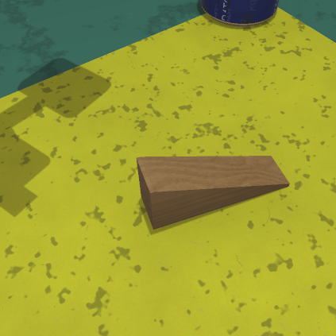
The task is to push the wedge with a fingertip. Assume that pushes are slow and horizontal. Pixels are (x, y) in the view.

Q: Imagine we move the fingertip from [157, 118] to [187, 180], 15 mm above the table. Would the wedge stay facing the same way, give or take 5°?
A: No.
